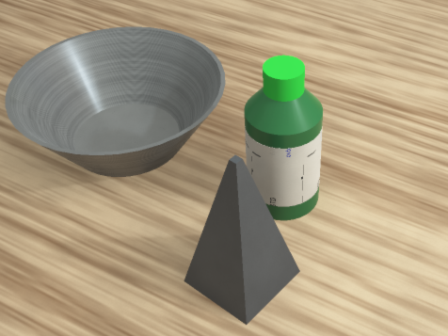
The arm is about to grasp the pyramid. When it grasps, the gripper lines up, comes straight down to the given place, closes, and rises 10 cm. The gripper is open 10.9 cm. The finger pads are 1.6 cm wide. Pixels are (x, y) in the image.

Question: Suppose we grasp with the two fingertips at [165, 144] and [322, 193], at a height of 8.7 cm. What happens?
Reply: A finger catches its edge, and pushes it aside.
